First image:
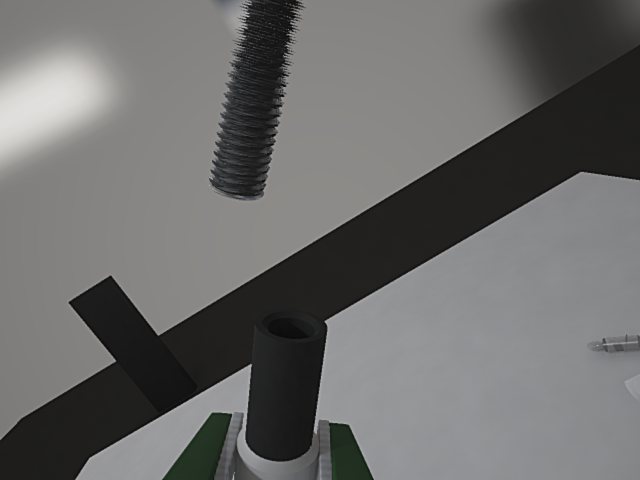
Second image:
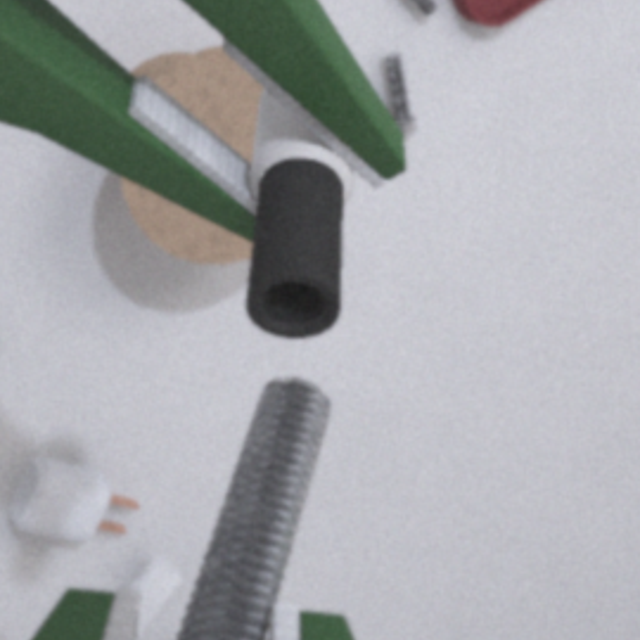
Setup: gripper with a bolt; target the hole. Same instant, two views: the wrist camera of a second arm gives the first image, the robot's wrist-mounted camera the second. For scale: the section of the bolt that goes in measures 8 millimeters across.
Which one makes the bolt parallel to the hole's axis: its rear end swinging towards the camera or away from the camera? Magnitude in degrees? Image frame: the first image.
9 degrees away

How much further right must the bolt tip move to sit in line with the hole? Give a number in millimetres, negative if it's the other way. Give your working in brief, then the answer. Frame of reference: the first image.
Tip at [236, 190], hole at [291, 324]
Gap along the axis ≈ 24.4 mm
Pushed straight in, it lands at [225, 344]
Its miss has a component of 63.6 px left
Scale that way ≈ 6.03 px/mm
Offset = 63.6 / 6.03 = 10.5 mm
Answer: 10.5

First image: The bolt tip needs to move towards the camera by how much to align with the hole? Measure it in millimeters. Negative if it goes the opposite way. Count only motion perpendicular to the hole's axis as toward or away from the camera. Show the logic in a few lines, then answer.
The first image: tip at [236, 190], hole at [291, 324]
The second image: tip at [297, 398], hole at [292, 308]
Let g be the gap along the axis, d the offset away from the first image's camera, and s the offset to the right in the first image
s ≈ -10.5 mm
In the first image it looks 17.6 mm out along the axis: 0.89 g + 0.45 d + 0.03 s = 17.6
In the second image it looks 1.1 mm across the axis (right is positive): 0.73 d - 0.69 s = 1.1
Solving: g = 24.4 mm, d = -8.4 mm
Answer: -8.4
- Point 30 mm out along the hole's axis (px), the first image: [310, 153]
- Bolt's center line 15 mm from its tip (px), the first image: [257, 81]
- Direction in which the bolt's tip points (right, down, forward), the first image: [-0.26, 0.88, 0.39]
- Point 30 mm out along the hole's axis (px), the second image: [278, 509]
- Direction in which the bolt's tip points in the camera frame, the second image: [0.24, -0.64, 0.73]
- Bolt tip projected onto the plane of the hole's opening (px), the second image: [306, 238]

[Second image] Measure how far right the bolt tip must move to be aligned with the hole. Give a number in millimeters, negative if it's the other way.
-1.2
